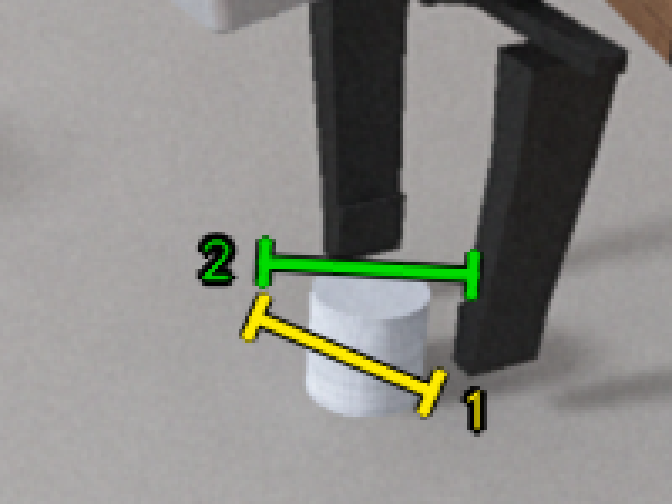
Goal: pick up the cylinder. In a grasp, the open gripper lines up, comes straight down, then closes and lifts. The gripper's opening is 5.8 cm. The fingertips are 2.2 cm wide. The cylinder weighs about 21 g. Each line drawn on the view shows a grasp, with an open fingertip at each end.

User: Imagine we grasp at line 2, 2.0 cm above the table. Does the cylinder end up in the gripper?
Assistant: No
